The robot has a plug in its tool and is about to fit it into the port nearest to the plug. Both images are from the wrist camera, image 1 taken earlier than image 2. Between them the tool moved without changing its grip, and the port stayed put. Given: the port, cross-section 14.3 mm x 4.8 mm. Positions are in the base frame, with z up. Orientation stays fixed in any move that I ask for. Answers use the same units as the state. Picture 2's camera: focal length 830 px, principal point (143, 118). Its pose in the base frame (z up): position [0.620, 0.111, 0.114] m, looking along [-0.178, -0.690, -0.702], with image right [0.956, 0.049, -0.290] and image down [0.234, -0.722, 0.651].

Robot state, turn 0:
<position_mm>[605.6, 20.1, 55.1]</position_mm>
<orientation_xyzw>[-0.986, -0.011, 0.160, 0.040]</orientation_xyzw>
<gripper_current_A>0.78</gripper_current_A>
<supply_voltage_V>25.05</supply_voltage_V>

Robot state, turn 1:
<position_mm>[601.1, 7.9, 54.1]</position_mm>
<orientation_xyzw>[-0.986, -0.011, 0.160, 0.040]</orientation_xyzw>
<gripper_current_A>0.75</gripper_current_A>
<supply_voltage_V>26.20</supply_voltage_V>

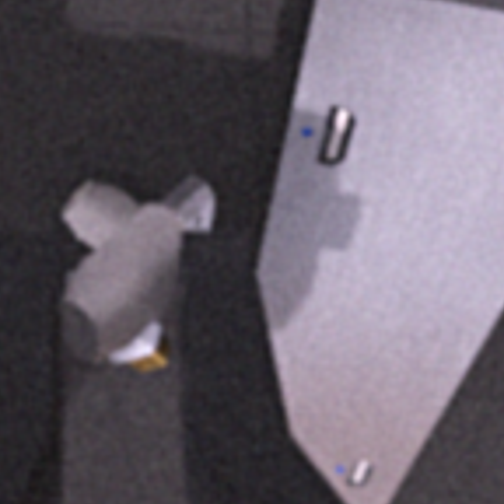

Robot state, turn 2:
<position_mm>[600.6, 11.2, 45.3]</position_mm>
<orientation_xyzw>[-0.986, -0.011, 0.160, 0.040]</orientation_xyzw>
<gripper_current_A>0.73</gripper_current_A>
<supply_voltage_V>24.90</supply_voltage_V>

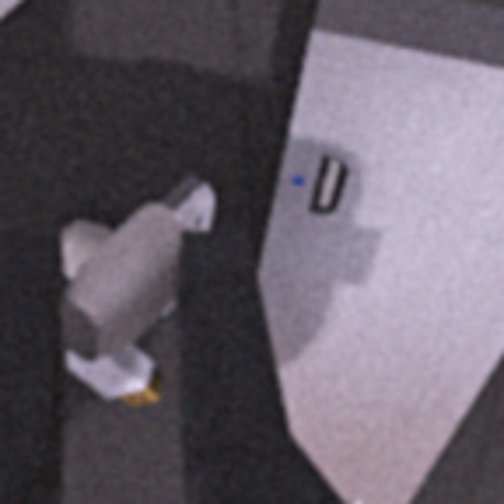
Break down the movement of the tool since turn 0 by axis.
[-5.0, -8.9, -9.8]

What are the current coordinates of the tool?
[600.6, 11.2, 45.3]
